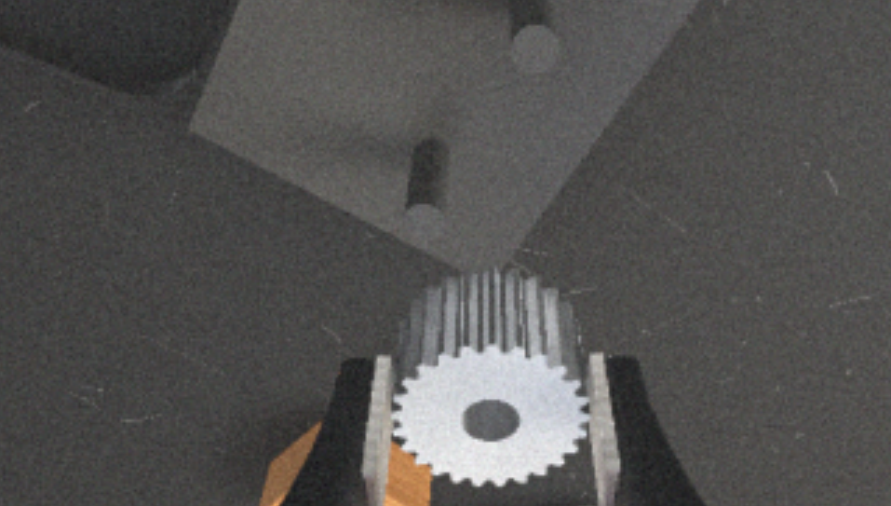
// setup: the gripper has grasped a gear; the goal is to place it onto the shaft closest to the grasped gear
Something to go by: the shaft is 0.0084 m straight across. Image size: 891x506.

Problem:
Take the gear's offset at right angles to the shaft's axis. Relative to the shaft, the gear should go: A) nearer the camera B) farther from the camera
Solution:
B
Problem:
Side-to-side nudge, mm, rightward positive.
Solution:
-13 mm
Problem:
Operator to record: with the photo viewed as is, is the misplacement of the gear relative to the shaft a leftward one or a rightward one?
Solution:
Rightward
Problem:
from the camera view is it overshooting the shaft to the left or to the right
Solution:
to the right
